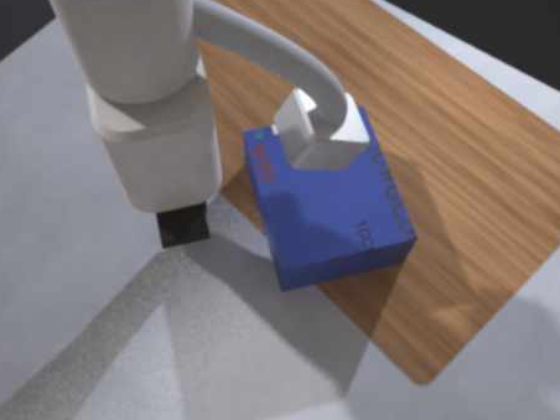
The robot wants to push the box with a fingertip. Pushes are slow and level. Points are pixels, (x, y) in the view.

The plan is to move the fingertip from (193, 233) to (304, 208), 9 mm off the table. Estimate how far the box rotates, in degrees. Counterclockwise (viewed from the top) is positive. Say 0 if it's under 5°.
0
